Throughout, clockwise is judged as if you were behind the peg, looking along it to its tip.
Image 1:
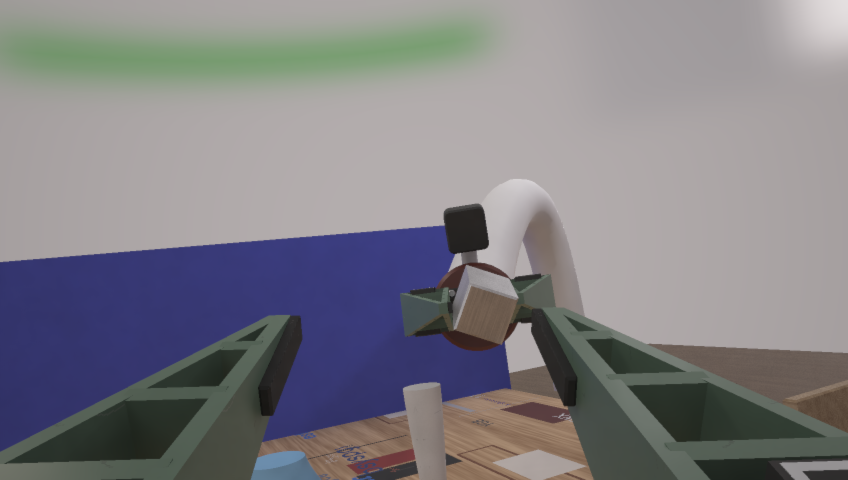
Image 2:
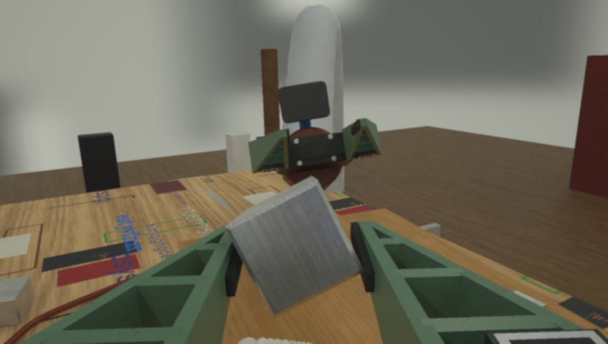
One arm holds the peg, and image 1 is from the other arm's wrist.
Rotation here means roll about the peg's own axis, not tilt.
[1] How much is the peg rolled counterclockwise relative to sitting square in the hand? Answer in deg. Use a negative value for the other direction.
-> +25.7
